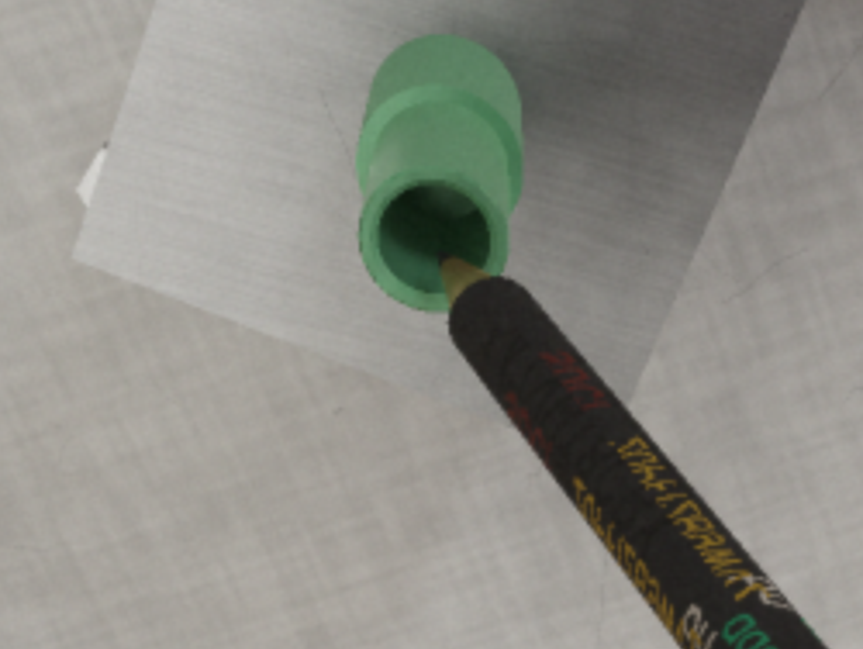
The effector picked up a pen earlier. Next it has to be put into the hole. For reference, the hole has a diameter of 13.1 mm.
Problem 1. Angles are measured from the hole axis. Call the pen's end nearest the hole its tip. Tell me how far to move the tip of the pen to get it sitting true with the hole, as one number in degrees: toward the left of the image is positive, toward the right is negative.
-18°

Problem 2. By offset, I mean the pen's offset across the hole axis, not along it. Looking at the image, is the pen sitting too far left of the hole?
No

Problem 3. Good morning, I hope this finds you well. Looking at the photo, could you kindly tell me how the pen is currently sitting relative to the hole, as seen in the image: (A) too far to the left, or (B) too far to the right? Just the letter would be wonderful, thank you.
B

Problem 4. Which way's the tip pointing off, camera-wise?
Toward the camera.

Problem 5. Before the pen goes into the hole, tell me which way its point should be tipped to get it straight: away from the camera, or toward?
Away

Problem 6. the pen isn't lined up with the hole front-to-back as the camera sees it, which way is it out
back, away from the camera

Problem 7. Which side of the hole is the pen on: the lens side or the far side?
the far side
